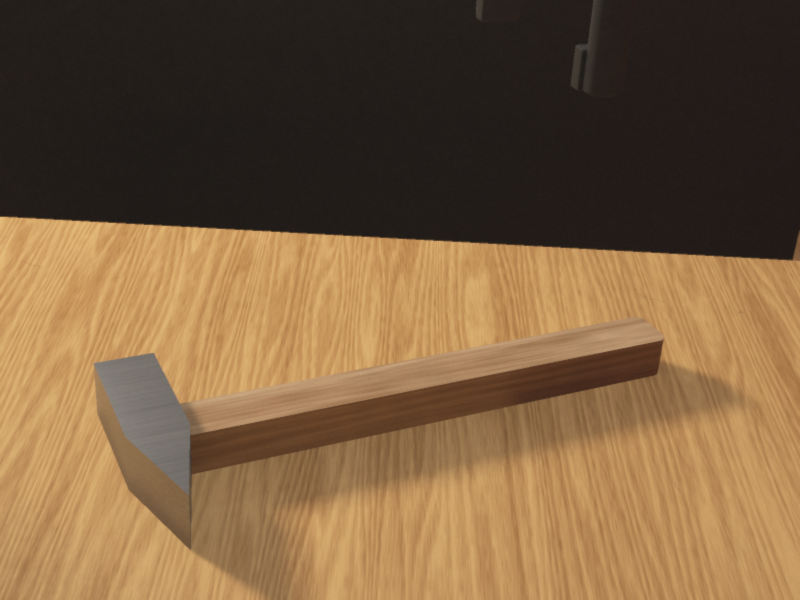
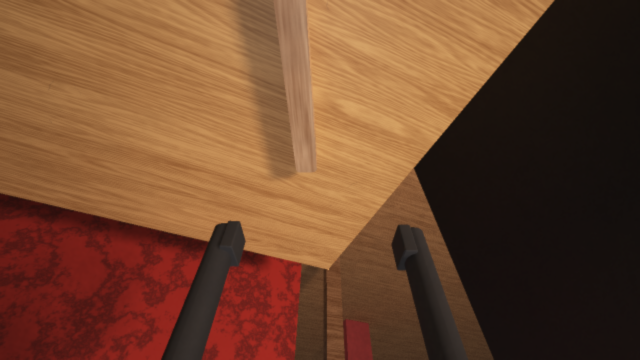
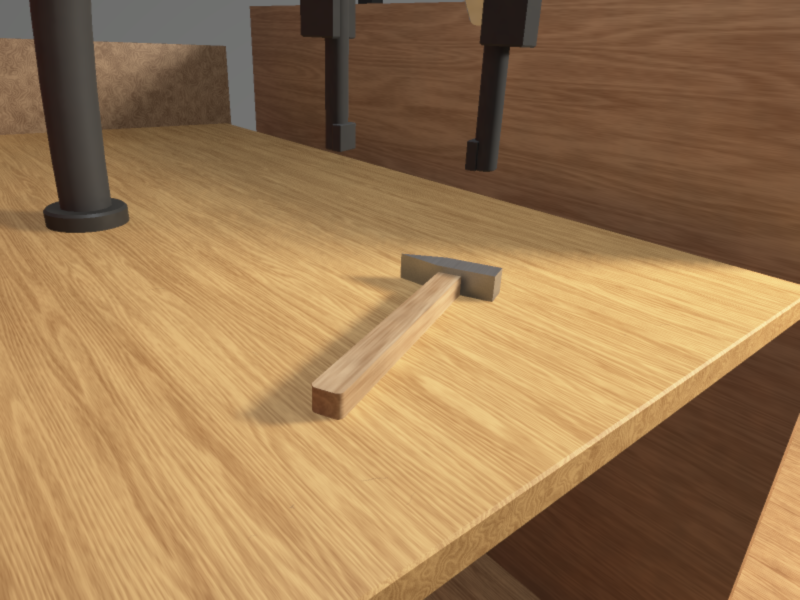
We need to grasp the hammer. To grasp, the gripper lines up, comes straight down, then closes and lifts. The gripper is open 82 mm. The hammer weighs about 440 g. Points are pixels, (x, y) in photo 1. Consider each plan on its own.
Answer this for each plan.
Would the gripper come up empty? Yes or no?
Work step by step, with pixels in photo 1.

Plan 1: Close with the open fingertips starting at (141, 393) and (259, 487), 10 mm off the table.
Way in: a finger hits the hammer at (114, 363).
Answer: Yes

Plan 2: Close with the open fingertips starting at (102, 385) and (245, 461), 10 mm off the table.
Way in: clear.
The fingers overlap it by 15 mm from their tips.
Width at the pads: 70 mm
Once gripped, the pads press on it about 10° from head-on.
Weight: about 440 g
Center of mass: (189, 427), 14 mm horizontally from the middle of where it's gripped
The pads can hold that.
Answer: No

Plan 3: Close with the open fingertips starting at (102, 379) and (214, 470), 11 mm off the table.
Way in: clear.
The fingers overlap it by 15 mm from their tips.
Width at the pads: 69 mm
Once gripped, the pads press on it about 10° from head-on.
Weight: about 440 g
Center of mass: (189, 427), 12 mm horizontally from the middle of where it's gripped
The pads can hold that.
Answer: No

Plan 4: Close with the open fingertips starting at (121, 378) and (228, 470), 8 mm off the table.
Way in: clear.
The fingers overlap it by 17 mm from their tips.
Width at the pads: 60 mm
Once gripped, the pads press on it about 15° from head-on.
Weight: about 440 g
Center of mass: (189, 427), 13 mm horizontally from the middle of where it's gripped
The pads can hold that.
Answer: No

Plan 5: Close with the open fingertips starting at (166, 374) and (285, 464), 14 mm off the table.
Way in: a finger hits the hammer at (147, 358).
Answer: Yes
